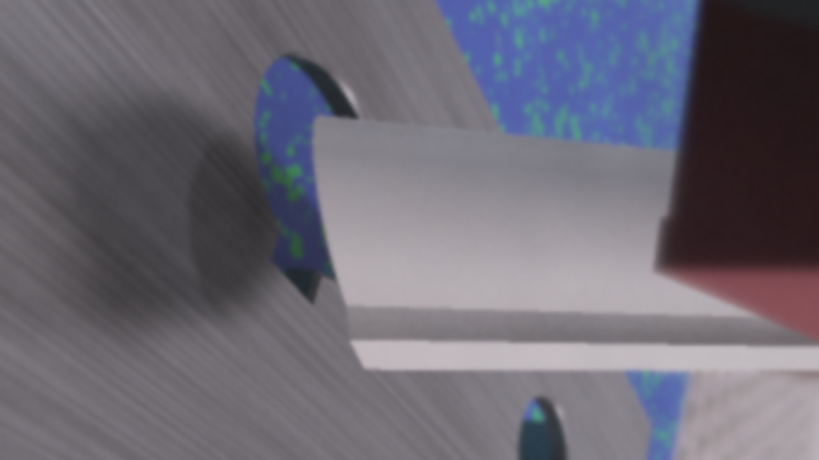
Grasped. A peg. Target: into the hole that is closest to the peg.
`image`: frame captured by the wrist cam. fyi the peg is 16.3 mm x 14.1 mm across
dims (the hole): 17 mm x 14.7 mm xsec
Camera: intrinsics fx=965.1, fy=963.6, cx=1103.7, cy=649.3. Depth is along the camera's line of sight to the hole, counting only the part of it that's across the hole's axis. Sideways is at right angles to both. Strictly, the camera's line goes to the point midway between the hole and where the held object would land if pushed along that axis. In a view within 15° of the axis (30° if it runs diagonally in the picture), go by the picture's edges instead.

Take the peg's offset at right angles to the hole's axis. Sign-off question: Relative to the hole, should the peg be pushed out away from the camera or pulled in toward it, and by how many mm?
Out away from the camera, 8 mm
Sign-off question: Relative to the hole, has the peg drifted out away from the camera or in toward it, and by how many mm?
In toward the camera, 8 mm
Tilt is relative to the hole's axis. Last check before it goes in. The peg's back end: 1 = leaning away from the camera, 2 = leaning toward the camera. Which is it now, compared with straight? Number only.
1
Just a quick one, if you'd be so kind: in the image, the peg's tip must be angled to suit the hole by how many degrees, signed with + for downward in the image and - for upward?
-3°
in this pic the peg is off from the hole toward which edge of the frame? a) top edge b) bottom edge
b
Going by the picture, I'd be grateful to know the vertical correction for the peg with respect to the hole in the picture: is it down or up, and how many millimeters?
Up, 4 mm
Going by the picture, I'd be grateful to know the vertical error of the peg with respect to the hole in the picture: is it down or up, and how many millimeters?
Down, 4 mm
